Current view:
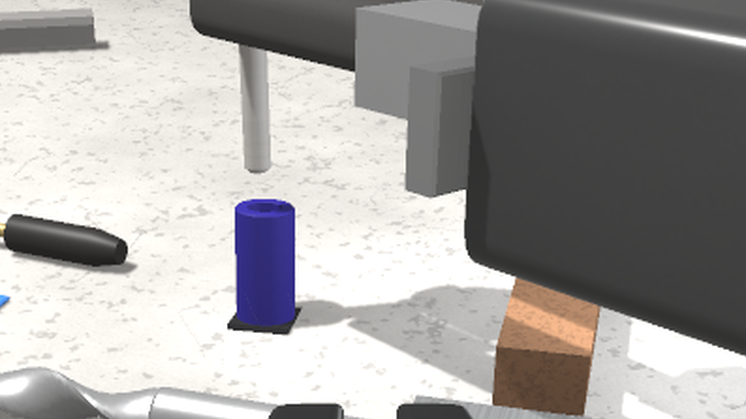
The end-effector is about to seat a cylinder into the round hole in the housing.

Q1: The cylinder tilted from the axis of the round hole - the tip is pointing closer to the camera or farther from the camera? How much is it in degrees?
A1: Farther, 1°

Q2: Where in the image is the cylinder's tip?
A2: [258, 170]

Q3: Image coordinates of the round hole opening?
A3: [264, 206]

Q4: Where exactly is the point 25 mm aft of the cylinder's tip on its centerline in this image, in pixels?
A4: [253, 54]

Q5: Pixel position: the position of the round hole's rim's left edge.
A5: [247, 206]

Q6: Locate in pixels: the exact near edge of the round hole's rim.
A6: [264, 211]

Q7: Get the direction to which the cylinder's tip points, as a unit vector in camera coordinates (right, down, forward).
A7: [0.00, 0.87, 0.49]

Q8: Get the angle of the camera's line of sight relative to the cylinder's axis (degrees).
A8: 74°

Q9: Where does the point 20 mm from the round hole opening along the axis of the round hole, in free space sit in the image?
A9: [263, 117]

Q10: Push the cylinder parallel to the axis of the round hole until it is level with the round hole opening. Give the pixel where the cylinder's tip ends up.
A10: [258, 209]
